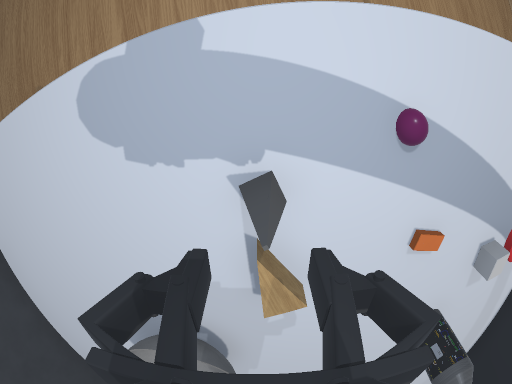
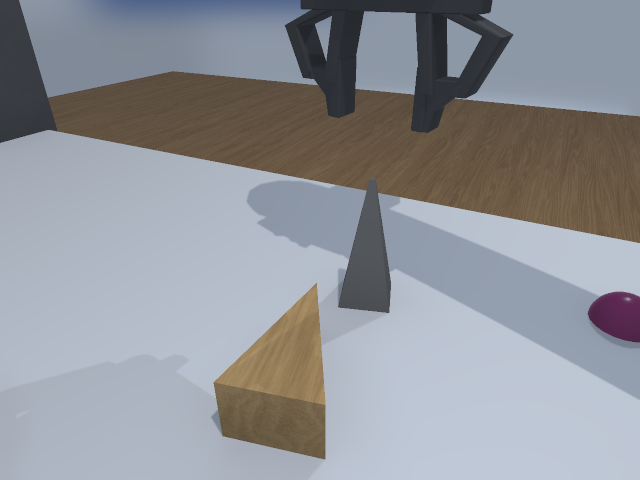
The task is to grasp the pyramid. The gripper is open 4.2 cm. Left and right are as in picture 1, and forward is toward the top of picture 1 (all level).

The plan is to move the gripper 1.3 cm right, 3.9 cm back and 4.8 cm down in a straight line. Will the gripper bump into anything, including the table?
No.
